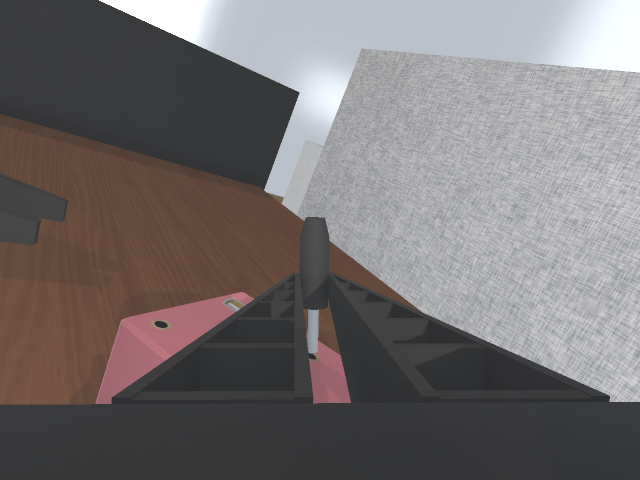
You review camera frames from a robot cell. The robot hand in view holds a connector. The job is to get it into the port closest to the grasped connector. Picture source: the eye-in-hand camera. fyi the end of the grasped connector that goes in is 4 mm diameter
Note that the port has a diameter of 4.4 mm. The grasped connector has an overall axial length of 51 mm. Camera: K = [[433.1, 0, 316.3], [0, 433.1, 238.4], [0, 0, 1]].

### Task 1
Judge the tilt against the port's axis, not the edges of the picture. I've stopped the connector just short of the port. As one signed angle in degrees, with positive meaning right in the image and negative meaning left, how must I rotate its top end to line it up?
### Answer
21°

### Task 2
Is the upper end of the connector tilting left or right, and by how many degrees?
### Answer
Left, 21 degrees

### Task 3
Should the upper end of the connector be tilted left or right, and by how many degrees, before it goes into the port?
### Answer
Right, 21 degrees

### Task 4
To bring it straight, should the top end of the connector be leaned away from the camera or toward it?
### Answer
Lean it 4 degrees toward the camera.

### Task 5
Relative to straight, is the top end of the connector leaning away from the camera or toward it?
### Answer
It leans 4 degrees away from the camera.

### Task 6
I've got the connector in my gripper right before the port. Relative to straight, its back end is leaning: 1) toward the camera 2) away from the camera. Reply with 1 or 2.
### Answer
2
